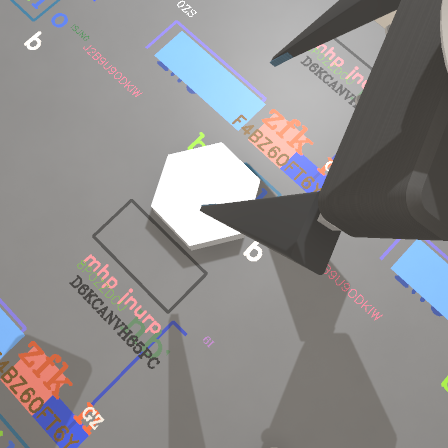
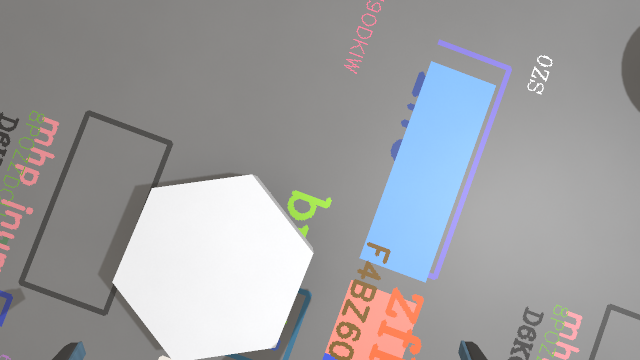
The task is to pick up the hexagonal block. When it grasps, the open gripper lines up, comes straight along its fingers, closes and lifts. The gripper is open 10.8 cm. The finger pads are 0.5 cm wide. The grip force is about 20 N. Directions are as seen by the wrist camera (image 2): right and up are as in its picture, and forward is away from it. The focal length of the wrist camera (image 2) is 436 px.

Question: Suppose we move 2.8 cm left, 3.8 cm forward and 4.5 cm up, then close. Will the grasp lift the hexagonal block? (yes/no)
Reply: no

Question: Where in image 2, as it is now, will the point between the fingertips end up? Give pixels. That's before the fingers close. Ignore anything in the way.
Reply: (208, 187)
